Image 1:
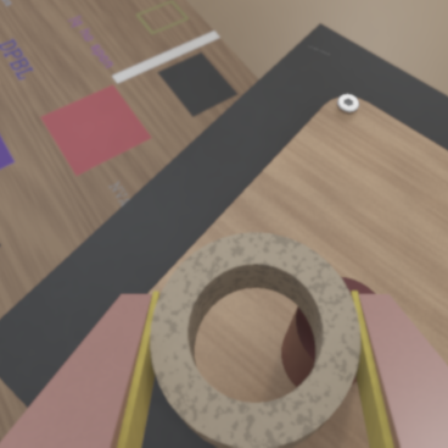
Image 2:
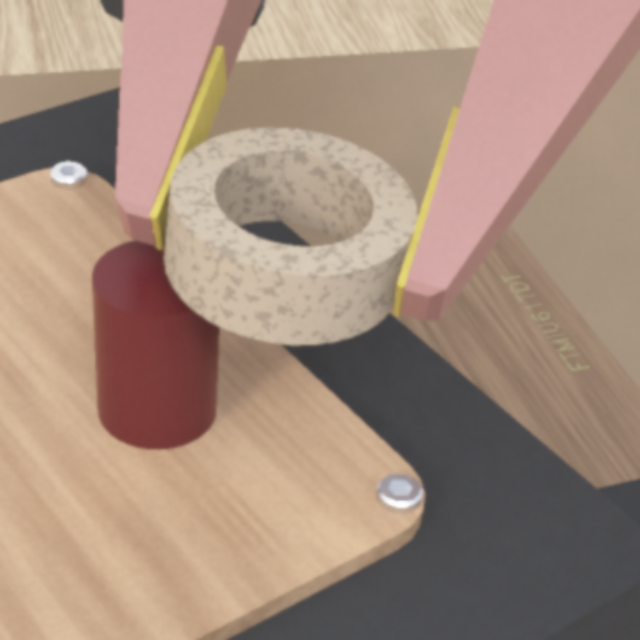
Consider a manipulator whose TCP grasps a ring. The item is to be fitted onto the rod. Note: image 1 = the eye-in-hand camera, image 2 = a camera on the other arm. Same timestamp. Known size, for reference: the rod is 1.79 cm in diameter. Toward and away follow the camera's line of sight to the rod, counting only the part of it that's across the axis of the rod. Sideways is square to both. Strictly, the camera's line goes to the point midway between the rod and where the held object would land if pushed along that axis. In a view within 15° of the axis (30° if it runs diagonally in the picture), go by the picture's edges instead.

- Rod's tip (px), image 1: [343, 323]
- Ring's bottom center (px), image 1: [255, 347]
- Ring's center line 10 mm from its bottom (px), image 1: [255, 331]
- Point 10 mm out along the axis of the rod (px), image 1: [355, 306]
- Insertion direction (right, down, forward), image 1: [-0.07, 0.56, 0.82]
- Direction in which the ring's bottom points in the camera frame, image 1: [0.00, 0.57, 0.82]
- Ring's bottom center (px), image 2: [283, 267]
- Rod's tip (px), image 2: [156, 275]
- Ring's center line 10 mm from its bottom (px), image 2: [292, 207]
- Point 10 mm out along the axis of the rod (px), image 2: [156, 215]
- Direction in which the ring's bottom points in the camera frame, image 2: [-0.11, 0.71, 0.69]
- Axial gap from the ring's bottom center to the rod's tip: 2.2 mm
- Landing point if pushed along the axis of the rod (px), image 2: [282, 279]
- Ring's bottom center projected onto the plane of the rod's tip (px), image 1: [254, 350]
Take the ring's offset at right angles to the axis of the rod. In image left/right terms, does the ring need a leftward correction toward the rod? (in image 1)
No
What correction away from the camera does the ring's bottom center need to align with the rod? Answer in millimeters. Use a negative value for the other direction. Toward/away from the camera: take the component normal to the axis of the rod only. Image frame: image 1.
12.8
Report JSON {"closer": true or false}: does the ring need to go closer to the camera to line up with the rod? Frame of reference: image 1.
{"closer": false}
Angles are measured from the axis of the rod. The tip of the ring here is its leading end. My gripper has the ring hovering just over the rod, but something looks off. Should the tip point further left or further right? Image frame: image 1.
Further left.
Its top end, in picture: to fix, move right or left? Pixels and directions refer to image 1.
right
